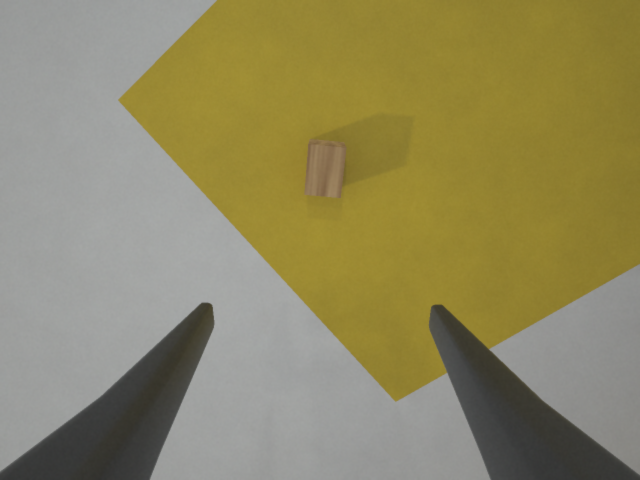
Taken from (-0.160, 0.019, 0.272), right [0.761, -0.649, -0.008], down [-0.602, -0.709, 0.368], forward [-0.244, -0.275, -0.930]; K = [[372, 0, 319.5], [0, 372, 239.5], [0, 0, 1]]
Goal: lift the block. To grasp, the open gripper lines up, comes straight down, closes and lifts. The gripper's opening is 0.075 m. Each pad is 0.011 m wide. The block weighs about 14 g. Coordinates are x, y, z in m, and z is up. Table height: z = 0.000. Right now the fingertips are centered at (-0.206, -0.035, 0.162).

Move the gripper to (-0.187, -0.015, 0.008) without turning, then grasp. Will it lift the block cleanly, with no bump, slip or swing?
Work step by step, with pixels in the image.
Open fingertips: (271, 159) and (378, 159)
Their height above the table: 0.008 m
Way in: clear.
The fingers overlap it by 0.022 m from their tips.
Width at the pads: 0.024 m
Once gripped, the pads press on it head-on.
Weight: about 14 g
Center of mass: (324, 167), 0.004 m horizontally from the middle of where it's gripped
The pads can hold that.
Answer: Yes.

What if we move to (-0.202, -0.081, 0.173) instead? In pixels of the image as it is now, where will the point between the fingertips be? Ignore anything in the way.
(415, 412)

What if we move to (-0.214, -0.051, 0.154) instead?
(332, 341)

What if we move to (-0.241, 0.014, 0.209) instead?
(49, 376)

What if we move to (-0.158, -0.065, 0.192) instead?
(537, 352)
